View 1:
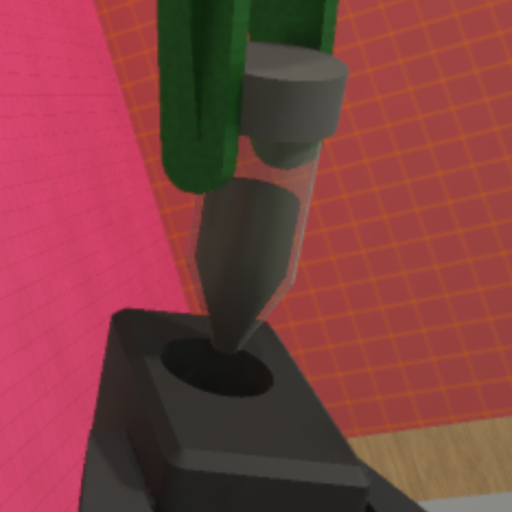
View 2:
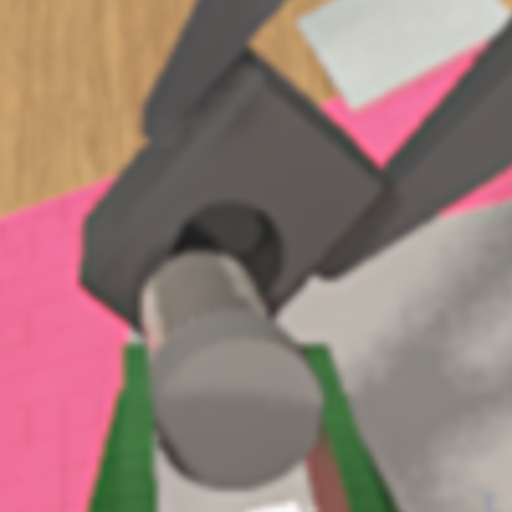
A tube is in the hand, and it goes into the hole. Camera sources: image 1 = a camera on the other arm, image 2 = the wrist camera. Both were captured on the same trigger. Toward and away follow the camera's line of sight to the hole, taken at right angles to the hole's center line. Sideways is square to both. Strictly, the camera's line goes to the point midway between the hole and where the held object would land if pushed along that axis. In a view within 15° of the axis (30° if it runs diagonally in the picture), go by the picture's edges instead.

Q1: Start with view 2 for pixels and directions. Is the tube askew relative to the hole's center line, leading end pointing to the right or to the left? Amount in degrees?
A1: 3 deg left
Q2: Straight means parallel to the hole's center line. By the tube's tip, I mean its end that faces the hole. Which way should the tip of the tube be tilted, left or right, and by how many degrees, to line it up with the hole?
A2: Right, 3 degrees
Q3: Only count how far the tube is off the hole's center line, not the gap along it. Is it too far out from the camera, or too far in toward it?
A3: Too far out from the camera, 0.9 mm.
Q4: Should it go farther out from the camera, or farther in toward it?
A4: Farther in toward the camera, 0.9 mm.
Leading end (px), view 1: [225, 347]
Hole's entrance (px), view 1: [215, 366]
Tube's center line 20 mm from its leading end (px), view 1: [245, 235]
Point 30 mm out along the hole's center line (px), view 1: [253, 189]
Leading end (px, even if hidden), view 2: [187, 273]
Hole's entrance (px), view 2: [228, 255]
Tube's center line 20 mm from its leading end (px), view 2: [205, 323]
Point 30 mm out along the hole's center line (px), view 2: [252, 332]
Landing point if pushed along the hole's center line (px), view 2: [187, 272]
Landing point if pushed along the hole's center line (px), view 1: [225, 348]
